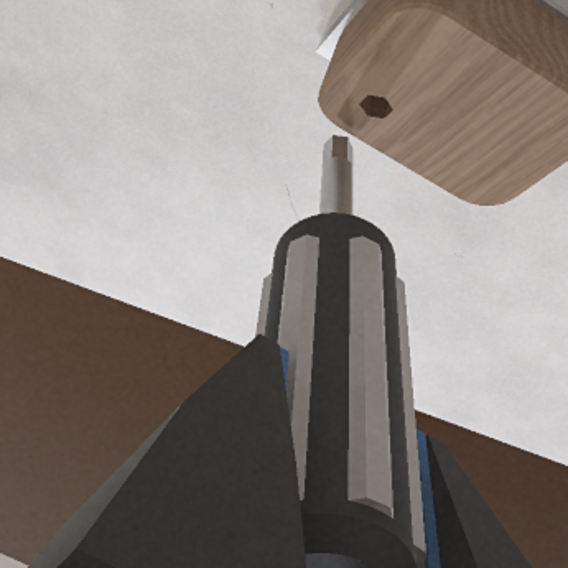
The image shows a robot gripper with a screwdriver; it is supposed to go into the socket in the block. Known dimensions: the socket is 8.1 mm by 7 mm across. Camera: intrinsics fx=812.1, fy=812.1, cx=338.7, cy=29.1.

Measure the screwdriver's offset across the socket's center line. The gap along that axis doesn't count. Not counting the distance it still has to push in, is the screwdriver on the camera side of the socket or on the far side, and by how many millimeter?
On the far side, 13.9 mm.

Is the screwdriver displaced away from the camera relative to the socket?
Yes

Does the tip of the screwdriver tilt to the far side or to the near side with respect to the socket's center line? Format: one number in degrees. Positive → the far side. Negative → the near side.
+18

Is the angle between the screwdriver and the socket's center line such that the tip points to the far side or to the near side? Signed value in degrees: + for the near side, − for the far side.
-18

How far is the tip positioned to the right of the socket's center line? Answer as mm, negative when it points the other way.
-5.8

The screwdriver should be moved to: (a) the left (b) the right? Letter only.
b

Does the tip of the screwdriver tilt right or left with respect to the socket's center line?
Left

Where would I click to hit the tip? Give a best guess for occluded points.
(338, 145)

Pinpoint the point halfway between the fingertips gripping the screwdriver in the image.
(327, 413)

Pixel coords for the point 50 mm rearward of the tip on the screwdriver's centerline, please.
(333, 294)

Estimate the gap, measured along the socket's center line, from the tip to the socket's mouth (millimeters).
2.9 mm

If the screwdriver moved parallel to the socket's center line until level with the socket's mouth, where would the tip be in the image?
(341, 136)

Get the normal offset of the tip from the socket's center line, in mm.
15.1 mm
